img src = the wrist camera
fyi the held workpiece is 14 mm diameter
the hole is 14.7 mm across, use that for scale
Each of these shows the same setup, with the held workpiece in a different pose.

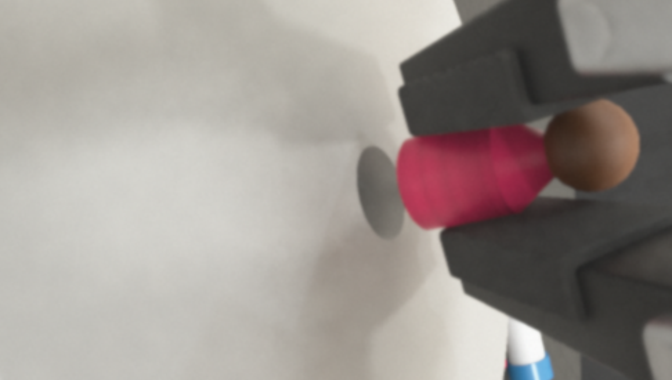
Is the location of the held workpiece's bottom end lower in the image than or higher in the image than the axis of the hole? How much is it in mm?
0 mm
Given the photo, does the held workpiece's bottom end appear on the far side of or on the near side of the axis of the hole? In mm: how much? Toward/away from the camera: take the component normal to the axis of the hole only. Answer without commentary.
0 mm
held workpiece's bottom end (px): (417, 184)
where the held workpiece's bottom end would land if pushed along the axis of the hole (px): (382, 192)
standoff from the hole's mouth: 6 mm

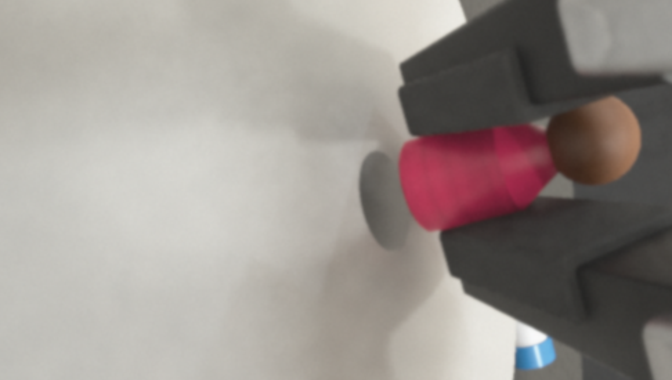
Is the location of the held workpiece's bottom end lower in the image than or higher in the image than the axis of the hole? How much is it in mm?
higher, 1 mm
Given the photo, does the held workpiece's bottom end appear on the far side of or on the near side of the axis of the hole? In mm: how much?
far side, 5 mm
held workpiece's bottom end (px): (418, 186)
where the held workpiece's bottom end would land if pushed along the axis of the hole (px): (399, 191)
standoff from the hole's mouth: 3 mm

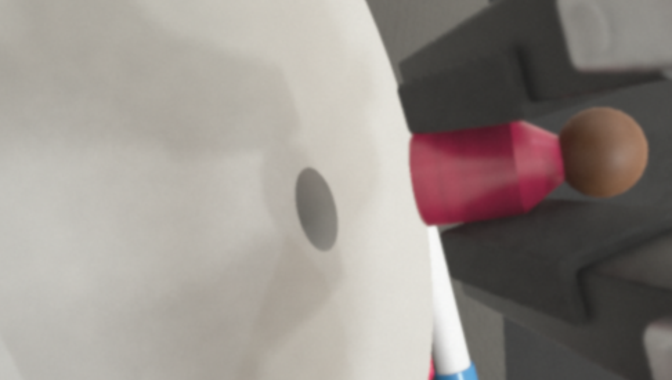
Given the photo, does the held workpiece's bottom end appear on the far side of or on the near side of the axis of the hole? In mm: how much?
near side, 11 mm
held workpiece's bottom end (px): (419, 179)
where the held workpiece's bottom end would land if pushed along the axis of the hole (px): (285, 212)
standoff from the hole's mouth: 22 mm
